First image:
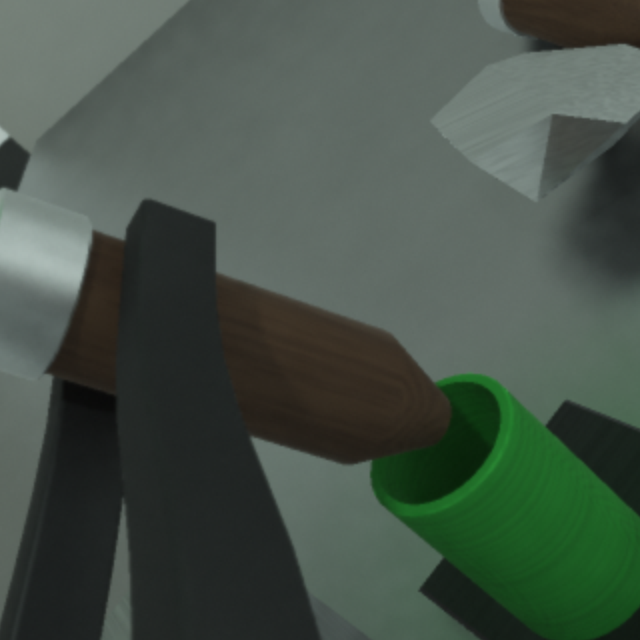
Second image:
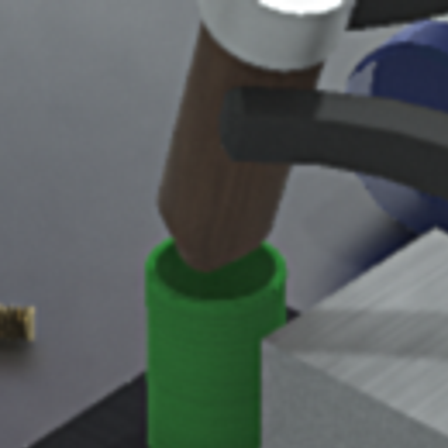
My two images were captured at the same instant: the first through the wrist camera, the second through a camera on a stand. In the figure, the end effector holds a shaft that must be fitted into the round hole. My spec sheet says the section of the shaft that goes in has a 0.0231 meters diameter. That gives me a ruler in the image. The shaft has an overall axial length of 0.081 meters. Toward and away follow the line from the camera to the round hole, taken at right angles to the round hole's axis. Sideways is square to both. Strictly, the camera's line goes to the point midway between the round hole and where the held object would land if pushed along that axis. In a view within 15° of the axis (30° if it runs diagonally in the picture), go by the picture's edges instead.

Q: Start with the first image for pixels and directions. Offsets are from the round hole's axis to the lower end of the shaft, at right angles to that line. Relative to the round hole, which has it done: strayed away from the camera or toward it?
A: away
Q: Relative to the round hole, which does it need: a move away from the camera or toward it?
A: toward
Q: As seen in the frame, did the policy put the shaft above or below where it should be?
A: Above
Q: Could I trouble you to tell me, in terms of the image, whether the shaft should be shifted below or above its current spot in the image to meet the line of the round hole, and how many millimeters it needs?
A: Below, 2.4 mm
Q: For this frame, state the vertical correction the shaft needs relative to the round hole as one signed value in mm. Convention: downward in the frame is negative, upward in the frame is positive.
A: -2.4 mm
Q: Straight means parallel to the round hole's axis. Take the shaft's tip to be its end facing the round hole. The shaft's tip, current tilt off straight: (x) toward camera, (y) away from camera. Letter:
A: x
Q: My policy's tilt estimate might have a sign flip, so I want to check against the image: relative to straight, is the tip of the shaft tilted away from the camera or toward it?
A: The tip is tilted toward the camera.
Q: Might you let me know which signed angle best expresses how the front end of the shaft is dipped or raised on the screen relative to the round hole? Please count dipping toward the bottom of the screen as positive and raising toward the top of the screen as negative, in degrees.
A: -21.4°
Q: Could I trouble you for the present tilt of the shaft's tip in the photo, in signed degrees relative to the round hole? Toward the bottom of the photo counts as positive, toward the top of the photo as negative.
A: -21.4°
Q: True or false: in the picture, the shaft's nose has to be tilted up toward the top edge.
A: False
